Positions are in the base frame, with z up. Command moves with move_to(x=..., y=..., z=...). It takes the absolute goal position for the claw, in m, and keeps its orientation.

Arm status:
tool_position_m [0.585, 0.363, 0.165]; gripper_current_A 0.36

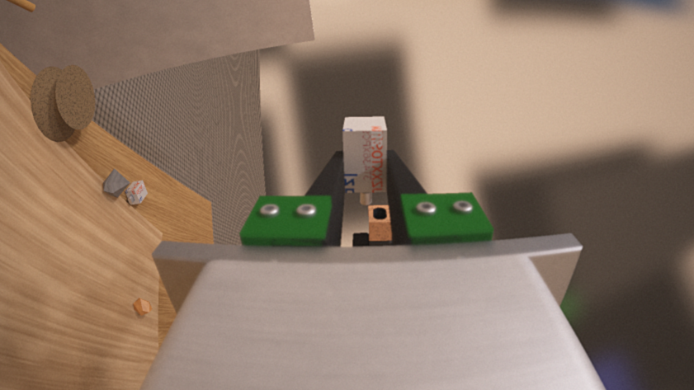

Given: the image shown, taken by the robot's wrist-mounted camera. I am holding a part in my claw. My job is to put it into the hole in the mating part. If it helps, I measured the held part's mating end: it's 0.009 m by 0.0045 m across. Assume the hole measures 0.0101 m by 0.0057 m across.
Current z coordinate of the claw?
0.165
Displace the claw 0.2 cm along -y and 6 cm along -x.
move_to(x=0.525, y=0.361, z=0.165)
